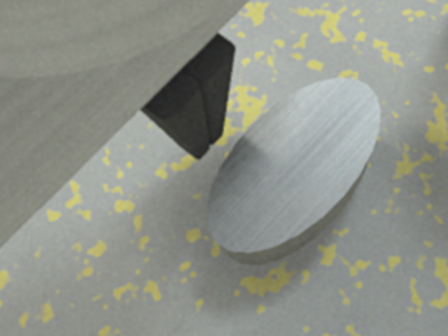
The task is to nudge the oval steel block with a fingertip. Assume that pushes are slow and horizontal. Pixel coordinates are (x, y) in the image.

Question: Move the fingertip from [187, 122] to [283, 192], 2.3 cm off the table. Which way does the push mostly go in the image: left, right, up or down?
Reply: right

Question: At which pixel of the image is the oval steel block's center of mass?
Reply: [297, 172]

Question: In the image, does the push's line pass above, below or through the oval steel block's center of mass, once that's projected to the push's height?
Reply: Below it

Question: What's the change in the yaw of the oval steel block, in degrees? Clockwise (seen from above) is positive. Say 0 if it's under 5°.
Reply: -25
